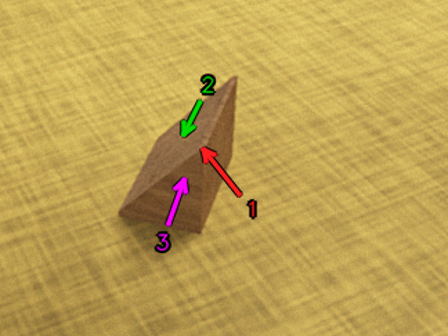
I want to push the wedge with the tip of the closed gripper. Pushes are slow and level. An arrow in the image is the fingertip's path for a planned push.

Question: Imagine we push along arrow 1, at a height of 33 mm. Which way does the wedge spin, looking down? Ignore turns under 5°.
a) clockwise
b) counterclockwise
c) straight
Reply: a
